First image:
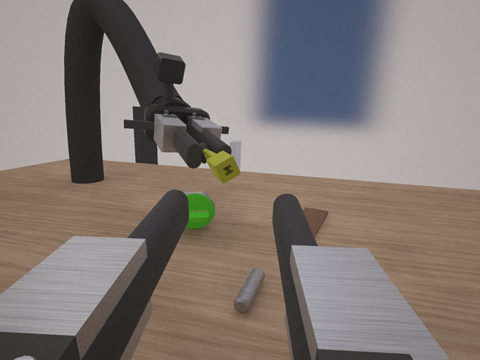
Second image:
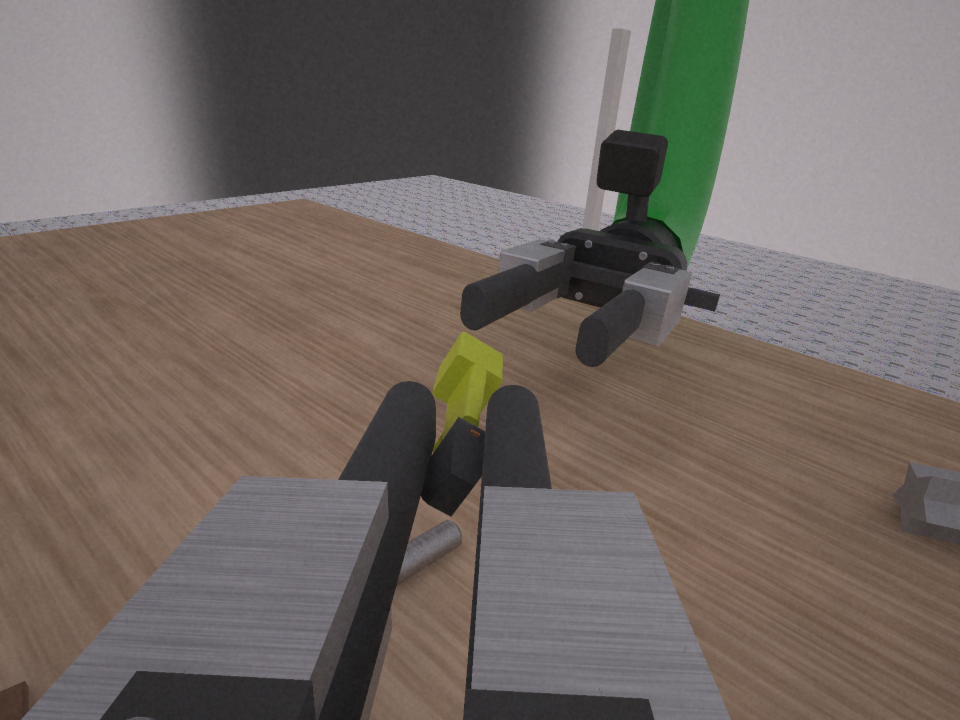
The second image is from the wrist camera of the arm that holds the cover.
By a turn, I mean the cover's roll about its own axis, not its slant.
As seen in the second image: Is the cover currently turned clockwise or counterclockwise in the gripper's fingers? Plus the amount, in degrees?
31° clockwise
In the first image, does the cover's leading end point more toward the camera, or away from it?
Toward
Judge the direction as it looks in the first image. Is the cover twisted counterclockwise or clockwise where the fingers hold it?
Counterclockwise
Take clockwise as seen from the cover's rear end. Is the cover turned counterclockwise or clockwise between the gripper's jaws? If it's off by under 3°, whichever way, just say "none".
Clockwise
